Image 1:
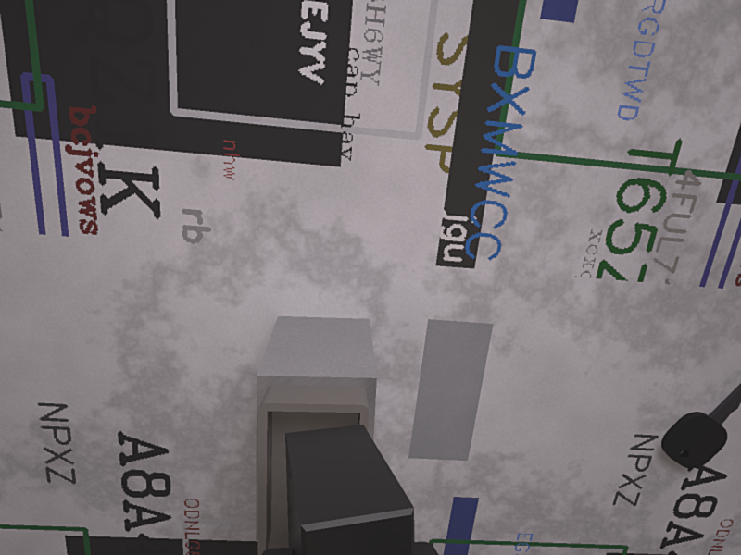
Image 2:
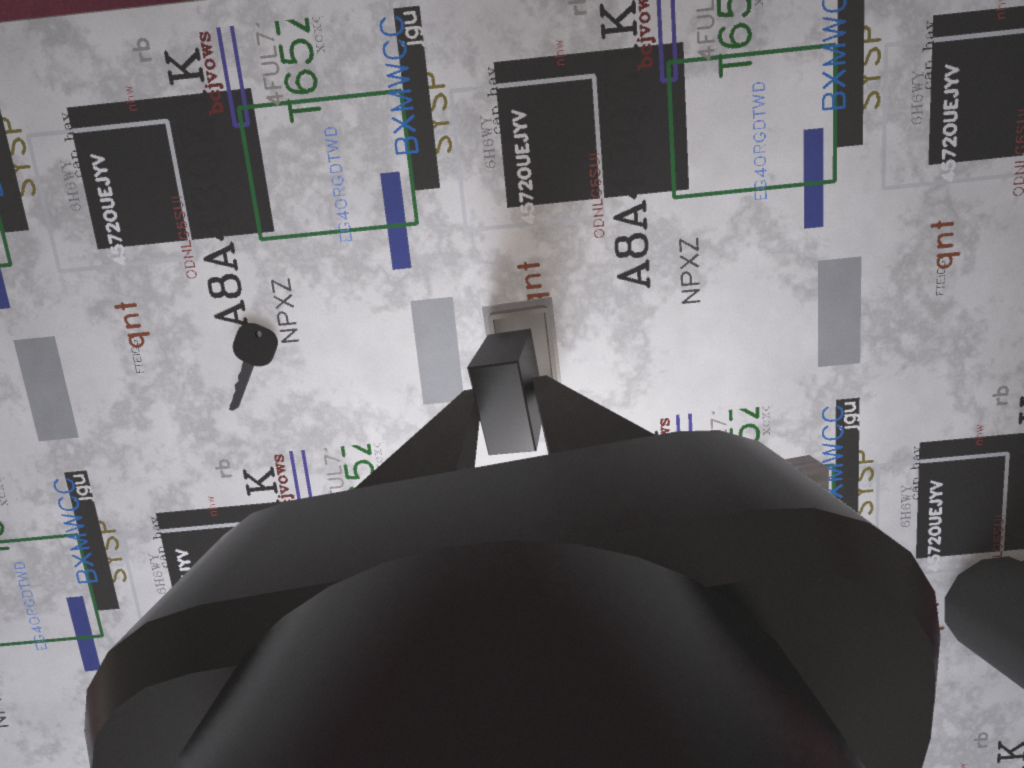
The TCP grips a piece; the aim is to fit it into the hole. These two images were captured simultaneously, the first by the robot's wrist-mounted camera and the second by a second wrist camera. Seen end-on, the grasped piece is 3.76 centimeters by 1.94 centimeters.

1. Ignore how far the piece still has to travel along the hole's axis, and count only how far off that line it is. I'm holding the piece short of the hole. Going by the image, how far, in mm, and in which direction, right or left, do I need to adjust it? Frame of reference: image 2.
4 mm, right
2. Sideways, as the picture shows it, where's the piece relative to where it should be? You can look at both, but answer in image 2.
Too far left
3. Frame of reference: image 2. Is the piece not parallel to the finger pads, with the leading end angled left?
No
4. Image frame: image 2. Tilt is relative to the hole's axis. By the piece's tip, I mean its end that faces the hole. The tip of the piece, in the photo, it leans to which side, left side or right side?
right
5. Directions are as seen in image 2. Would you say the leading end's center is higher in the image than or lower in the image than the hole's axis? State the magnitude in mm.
2 mm lower
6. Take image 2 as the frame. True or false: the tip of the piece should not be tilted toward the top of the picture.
True
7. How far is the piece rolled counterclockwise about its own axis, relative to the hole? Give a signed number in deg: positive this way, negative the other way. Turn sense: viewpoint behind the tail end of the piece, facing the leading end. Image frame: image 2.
3
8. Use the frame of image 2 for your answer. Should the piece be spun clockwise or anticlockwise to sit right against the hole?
clockwise
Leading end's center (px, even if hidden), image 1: [326, 500]
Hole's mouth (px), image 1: [312, 485]
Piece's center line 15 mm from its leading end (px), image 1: [336, 535]
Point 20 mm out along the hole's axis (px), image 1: [306, 538]
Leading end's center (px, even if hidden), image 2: [517, 370]
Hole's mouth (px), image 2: [524, 361]
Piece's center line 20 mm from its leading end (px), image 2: [510, 388]
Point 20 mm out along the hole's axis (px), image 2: [527, 371]
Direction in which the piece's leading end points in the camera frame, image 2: [0.15, -0.40, 0.91]
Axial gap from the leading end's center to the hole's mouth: 9 mm
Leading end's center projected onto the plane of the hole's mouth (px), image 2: [516, 365]
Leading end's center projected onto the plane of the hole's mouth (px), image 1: [327, 479]
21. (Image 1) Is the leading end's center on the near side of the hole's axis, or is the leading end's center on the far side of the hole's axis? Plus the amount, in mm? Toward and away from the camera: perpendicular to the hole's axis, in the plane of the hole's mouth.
2 mm to the near side
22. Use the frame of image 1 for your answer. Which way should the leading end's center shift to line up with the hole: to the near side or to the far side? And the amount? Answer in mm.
2 mm to the far side
